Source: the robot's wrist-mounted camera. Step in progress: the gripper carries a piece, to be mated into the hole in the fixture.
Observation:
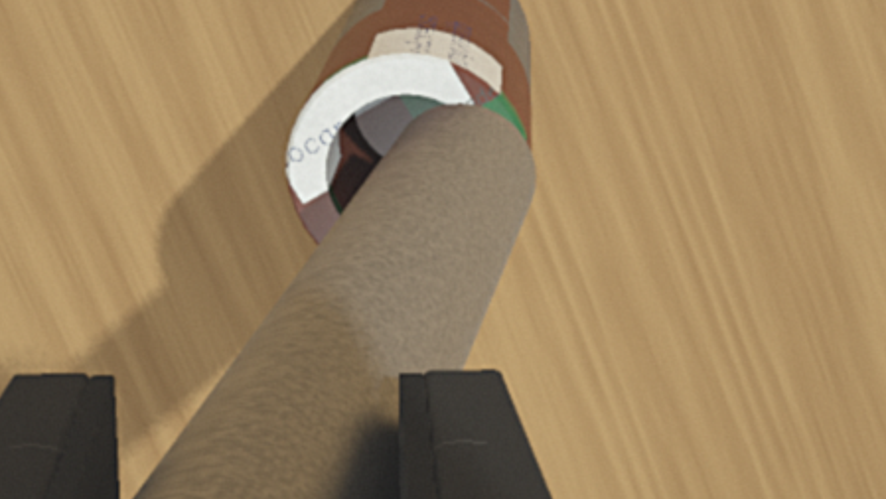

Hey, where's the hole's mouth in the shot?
(407, 174)
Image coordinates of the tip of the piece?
(462, 173)
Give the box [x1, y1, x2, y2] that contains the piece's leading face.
[391, 103, 535, 242]
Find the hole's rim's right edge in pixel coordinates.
(490, 189)
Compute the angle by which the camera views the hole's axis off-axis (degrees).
20°
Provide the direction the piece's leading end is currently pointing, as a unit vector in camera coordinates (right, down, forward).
[0.25, -0.25, 0.94]
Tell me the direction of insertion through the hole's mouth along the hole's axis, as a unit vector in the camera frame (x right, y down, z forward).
[0.11, -0.24, 0.96]
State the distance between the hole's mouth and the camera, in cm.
14.2 cm
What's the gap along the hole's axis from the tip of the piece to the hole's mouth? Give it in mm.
3.1 mm
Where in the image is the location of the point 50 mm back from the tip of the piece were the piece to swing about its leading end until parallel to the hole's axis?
(428, 449)
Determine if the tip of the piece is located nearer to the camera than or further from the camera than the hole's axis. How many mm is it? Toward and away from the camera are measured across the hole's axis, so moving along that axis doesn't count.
nearer, 2.1 mm
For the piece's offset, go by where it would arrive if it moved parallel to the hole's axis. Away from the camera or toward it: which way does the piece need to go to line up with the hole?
away
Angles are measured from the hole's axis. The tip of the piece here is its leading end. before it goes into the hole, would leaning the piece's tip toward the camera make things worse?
yes
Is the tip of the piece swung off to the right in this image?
Yes.
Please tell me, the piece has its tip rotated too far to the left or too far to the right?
Too far to the right.
